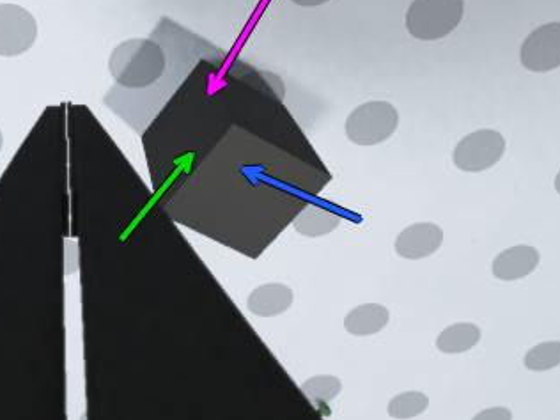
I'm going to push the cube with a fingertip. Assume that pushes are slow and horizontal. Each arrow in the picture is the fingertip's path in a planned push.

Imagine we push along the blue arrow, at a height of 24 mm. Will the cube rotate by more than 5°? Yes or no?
No
